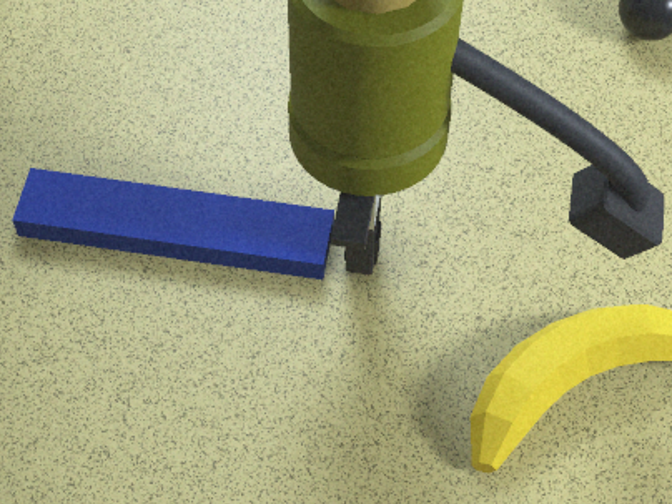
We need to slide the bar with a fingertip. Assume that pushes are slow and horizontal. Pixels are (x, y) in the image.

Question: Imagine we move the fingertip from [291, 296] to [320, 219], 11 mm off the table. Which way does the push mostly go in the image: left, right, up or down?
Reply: up

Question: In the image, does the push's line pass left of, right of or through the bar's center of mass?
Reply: Right of it

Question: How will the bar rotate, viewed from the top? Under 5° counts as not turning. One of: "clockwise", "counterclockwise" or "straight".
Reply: counterclockwise
